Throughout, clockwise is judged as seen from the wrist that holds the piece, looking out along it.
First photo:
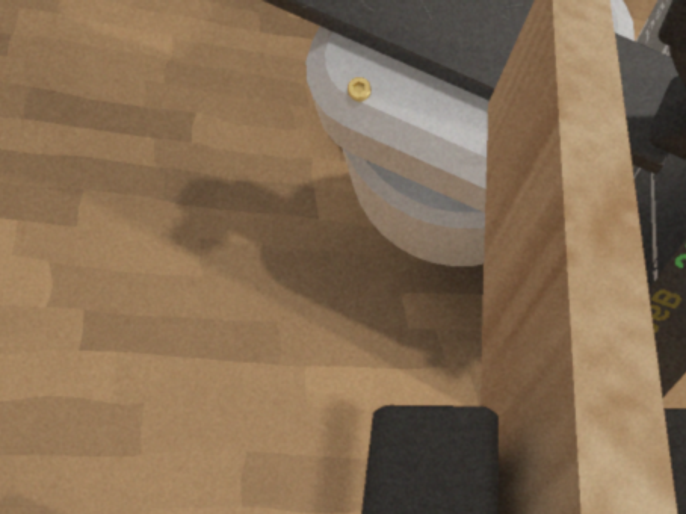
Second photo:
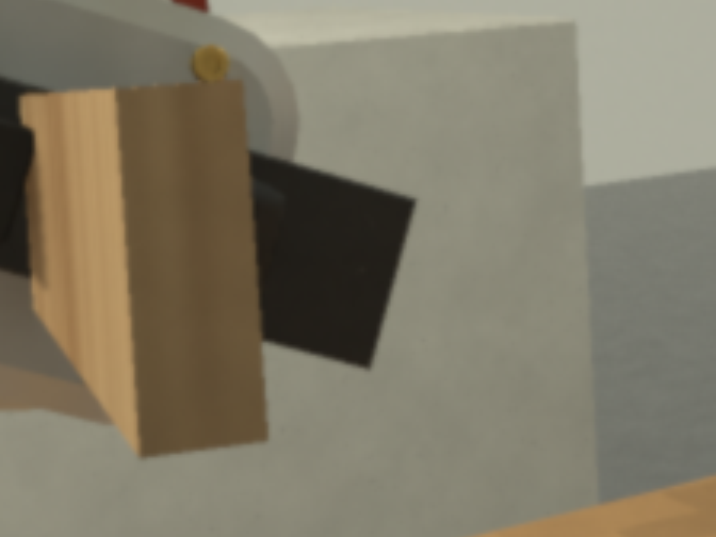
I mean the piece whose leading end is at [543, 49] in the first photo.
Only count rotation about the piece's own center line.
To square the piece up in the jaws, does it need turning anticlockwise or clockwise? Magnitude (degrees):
Anticlockwise, 21°

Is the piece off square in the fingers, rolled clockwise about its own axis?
Yes
